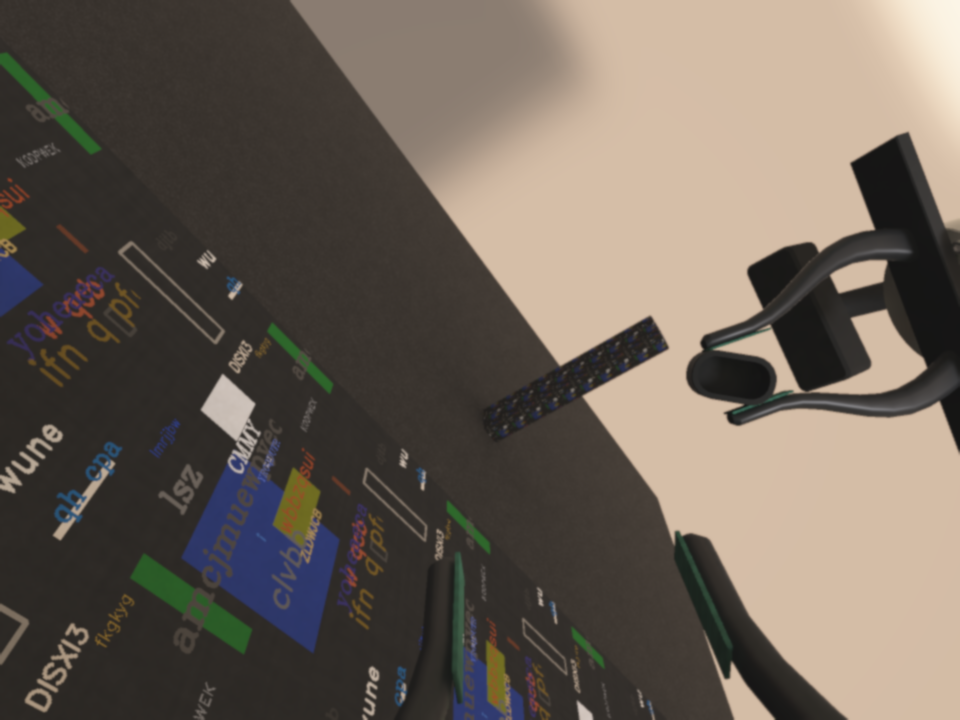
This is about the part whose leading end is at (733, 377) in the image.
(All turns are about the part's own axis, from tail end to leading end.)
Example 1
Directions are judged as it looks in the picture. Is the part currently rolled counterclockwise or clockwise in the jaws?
clockwise

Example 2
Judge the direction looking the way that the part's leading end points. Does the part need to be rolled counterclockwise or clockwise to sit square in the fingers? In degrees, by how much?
29° clockwise

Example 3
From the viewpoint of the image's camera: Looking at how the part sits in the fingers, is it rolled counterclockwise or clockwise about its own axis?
clockwise
